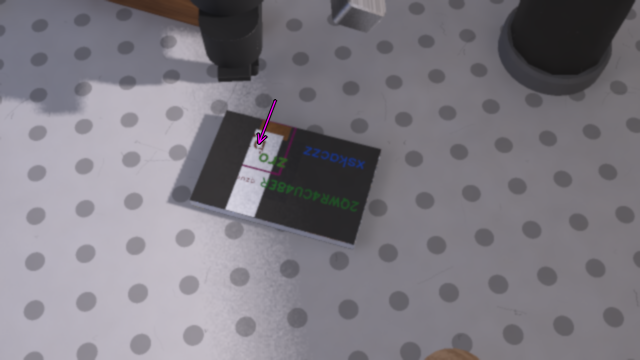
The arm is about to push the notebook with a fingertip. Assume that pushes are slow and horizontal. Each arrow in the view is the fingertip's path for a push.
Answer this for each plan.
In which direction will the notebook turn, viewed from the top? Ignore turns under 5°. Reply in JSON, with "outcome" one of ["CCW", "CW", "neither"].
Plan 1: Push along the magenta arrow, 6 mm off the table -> {"outcome": "CCW"}
